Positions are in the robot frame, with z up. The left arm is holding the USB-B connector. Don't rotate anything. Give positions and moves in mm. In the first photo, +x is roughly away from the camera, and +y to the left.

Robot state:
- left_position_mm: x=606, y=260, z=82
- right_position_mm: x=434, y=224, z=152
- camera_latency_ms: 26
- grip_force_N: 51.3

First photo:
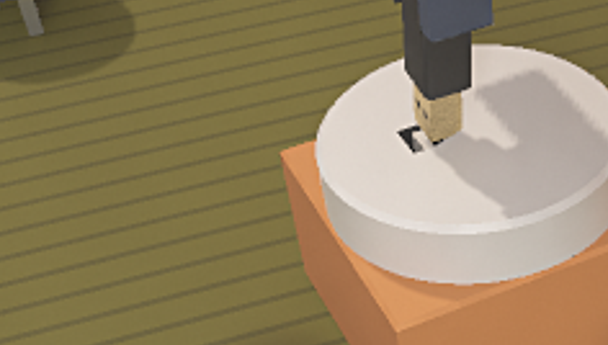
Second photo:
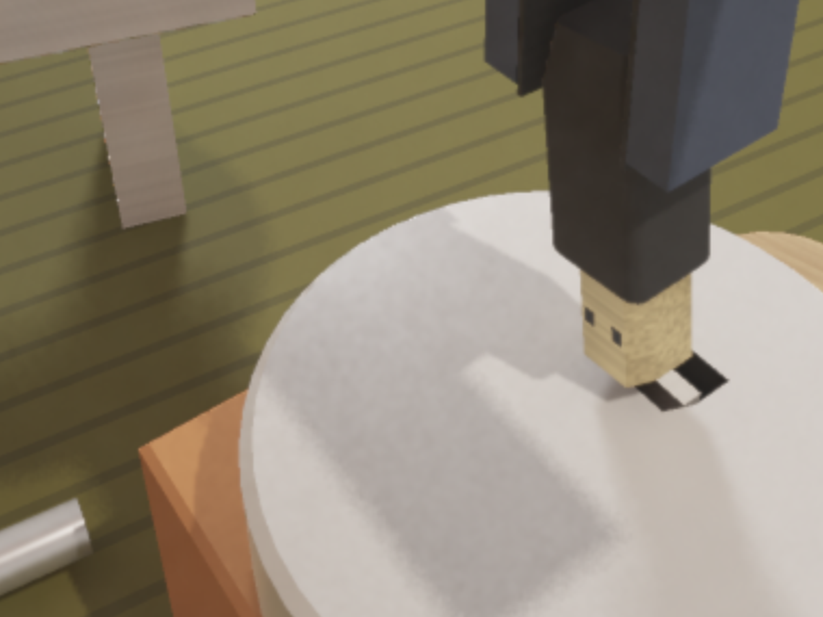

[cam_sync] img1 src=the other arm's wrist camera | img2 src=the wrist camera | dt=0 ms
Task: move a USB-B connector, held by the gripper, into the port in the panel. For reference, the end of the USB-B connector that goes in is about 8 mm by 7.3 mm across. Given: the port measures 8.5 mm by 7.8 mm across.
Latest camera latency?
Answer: 26 ms

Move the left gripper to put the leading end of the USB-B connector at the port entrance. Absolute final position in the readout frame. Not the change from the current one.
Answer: x=607, y=264, z=79

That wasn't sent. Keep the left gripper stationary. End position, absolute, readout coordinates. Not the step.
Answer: x=606, y=260, z=82
